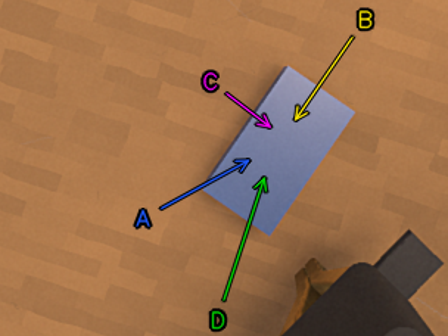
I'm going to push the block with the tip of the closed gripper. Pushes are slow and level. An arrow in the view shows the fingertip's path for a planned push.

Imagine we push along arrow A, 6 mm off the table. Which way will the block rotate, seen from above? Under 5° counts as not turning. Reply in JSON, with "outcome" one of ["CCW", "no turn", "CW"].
{"outcome": "no turn"}
